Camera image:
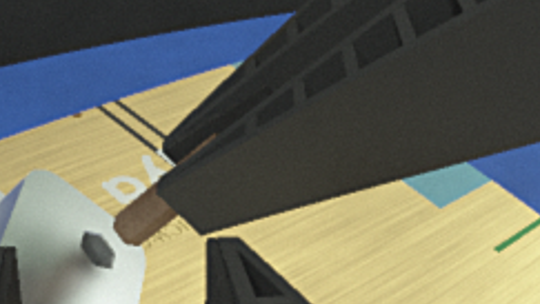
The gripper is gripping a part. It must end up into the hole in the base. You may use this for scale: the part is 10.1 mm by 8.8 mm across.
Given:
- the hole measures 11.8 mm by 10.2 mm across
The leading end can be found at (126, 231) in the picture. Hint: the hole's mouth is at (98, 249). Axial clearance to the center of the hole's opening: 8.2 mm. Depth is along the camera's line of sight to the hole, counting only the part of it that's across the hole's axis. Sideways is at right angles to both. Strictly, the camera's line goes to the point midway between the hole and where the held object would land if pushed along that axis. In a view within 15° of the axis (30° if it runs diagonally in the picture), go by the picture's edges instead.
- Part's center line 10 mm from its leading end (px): (152, 210)
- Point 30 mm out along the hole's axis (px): (176, 186)
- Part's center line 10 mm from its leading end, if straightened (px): (152, 210)
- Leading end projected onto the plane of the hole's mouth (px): (106, 247)

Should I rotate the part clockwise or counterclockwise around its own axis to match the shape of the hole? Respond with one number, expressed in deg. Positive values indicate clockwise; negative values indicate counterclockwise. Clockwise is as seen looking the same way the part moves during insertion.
+3

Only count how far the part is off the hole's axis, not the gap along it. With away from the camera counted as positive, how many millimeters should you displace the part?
-4 mm

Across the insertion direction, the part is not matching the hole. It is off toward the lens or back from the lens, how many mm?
Back from the lens, 4 mm.
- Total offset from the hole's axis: 4 mm
